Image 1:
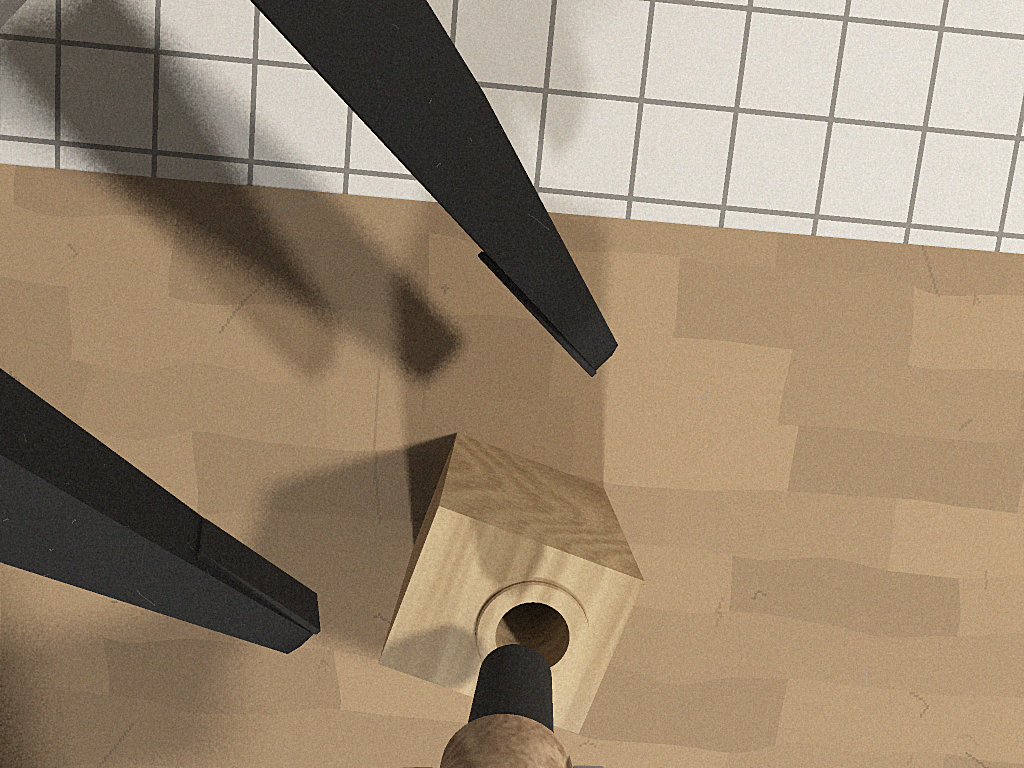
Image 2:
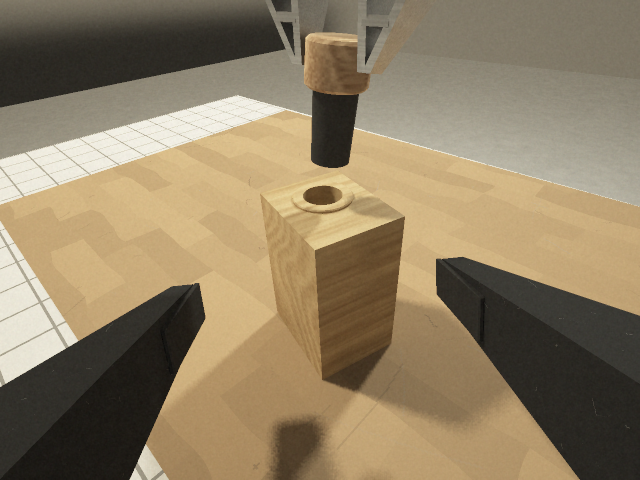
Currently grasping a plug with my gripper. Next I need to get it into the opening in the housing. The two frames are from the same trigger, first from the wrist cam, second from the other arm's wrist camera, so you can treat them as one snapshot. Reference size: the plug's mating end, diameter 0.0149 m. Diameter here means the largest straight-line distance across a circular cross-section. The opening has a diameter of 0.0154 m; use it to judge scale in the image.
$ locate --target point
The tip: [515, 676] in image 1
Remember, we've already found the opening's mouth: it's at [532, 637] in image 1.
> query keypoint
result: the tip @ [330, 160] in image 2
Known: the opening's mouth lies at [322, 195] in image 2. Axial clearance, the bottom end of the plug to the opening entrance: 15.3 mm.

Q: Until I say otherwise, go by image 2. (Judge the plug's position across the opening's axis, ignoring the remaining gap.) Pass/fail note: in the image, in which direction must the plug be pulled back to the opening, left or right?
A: Left
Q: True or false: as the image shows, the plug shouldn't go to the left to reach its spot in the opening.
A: False
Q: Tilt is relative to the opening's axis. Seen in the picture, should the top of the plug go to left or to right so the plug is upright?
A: left
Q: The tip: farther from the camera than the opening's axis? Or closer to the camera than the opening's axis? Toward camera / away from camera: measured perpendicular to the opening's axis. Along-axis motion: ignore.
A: Closer
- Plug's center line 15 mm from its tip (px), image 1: [510, 727]
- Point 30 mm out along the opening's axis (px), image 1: [539, 719]
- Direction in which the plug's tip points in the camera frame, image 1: [0.06, -0.23, 0.97]
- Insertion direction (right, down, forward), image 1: [-0.01, -0.16, 0.99]
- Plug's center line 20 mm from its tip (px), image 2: [334, 102]
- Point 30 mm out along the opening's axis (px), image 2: [319, 117]
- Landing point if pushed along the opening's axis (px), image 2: [330, 197]
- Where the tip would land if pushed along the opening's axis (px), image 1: [514, 638]
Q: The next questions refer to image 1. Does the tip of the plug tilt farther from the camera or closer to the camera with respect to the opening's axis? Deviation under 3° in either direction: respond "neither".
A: Closer
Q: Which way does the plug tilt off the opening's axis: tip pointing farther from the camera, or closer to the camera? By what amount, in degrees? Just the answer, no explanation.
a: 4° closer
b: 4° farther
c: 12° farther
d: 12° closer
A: a
